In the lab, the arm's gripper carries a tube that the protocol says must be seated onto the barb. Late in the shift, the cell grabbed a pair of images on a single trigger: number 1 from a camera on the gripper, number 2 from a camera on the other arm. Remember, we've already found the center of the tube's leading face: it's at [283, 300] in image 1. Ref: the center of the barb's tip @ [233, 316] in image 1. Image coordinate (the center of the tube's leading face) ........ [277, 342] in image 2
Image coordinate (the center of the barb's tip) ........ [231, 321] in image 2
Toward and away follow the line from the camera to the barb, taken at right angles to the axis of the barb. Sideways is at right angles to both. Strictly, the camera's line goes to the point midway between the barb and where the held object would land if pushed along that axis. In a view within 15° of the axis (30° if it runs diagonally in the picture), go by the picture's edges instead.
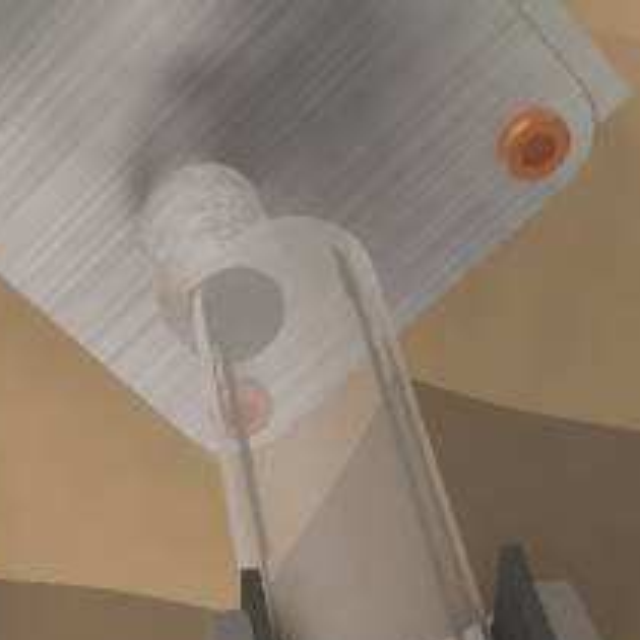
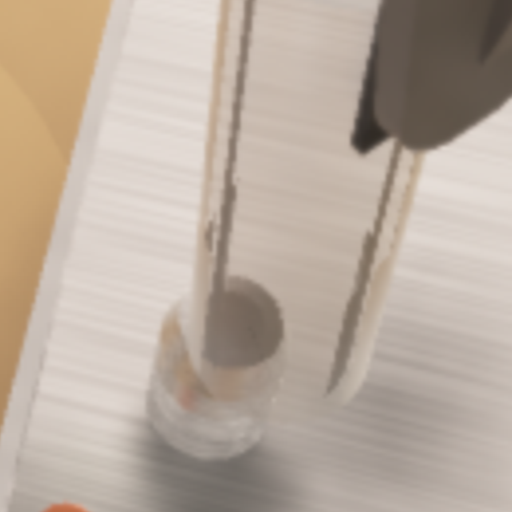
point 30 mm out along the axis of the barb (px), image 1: [312, 541]
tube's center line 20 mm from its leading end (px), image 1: [321, 452]
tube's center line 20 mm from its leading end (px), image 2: [301, 208]
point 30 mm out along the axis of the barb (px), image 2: [292, 118]
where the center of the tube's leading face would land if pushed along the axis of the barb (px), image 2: [275, 348]
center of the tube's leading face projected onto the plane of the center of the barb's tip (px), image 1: [281, 294]

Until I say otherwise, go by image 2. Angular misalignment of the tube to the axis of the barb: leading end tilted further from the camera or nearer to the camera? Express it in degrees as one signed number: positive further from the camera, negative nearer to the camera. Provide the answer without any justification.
0

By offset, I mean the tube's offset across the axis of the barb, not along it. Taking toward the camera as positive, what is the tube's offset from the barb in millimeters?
1.0 mm

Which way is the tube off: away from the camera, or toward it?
toward

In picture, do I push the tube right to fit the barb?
No

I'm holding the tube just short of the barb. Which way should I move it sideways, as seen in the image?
Left.

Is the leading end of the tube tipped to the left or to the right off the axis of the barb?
right

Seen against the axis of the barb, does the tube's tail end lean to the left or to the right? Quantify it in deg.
4° left

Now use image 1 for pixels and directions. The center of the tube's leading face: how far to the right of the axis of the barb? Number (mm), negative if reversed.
3.8

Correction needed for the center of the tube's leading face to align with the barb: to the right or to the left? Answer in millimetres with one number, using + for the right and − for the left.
-3.8
